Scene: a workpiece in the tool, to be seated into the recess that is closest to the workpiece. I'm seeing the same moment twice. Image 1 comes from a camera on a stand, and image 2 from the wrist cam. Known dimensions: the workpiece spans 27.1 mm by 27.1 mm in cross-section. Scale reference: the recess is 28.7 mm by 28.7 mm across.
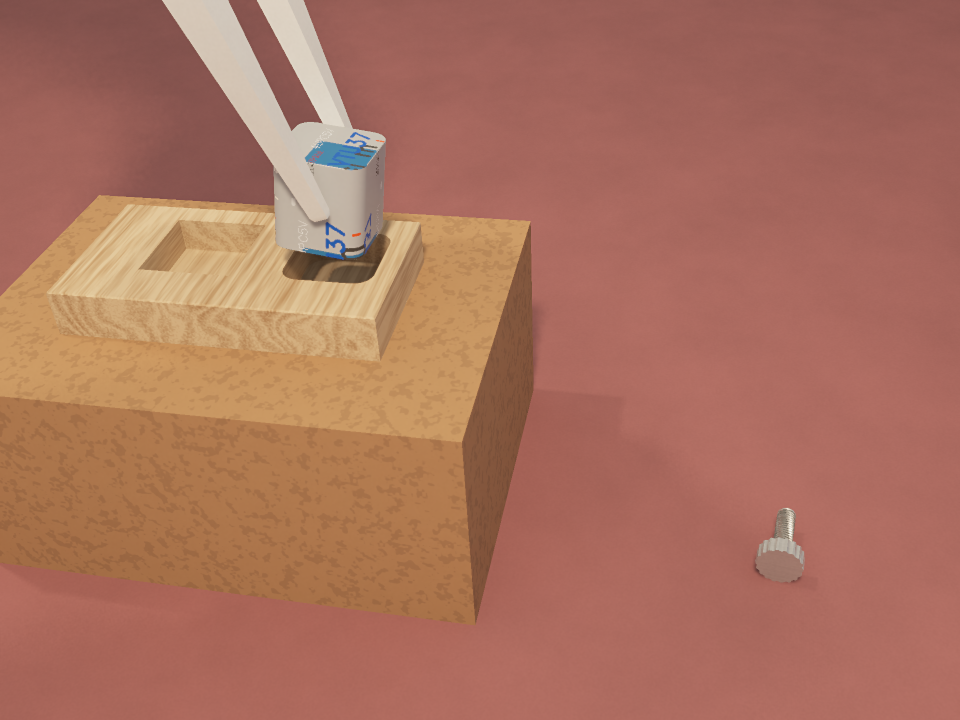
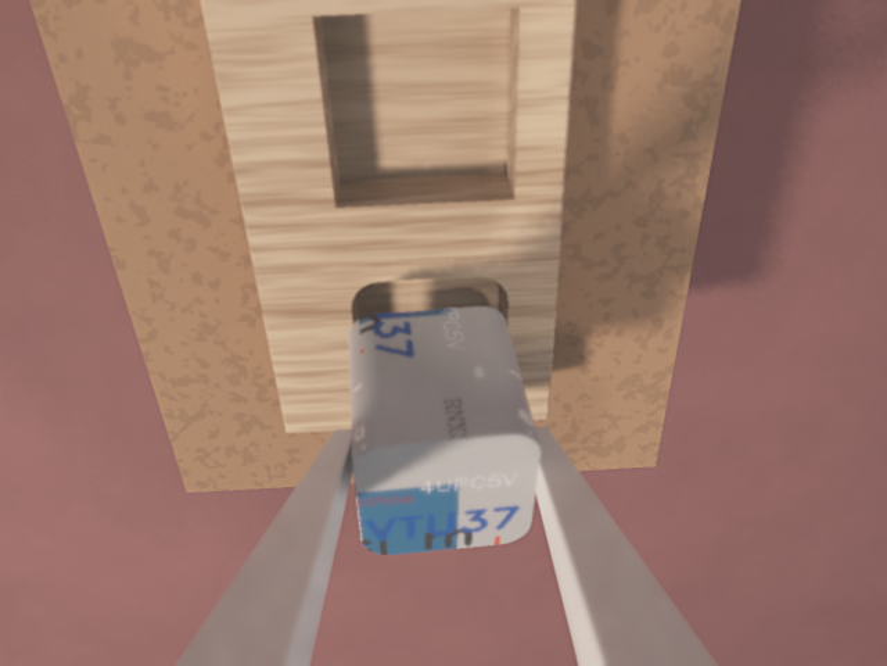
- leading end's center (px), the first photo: (330, 233)
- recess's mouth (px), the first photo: (337, 255)
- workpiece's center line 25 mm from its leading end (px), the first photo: (330, 156)
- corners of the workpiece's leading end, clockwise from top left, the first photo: (303, 206), (386, 221), (359, 263), (270, 246)
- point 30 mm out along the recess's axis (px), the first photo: (324, 167)
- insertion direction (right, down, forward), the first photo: [0.05, 0.79, 0.61]
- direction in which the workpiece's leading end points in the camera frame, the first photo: [-0.09, 0.81, 0.58]
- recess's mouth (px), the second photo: (431, 344)
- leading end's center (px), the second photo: (428, 368)
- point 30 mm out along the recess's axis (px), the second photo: (438, 456)
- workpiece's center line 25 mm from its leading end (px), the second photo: (445, 480)
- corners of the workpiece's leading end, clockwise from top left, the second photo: (346, 315), (507, 303), (499, 413), (358, 425)
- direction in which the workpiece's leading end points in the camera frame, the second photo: [-0.12, -0.66, 0.75]
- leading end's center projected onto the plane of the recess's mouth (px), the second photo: (427, 341)
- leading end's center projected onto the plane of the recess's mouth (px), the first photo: (333, 257)
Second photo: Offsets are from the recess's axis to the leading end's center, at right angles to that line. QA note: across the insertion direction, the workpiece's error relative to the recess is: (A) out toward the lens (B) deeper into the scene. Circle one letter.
A
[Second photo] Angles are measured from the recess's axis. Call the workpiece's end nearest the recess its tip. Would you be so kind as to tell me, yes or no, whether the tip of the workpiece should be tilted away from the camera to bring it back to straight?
Yes
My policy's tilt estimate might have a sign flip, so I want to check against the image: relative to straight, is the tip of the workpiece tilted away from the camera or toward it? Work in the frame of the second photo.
The tip is tilted toward the camera.
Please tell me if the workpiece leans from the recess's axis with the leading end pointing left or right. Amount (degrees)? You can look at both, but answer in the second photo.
left, 4°
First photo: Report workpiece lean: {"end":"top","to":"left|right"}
{"end":"top","to":"right"}
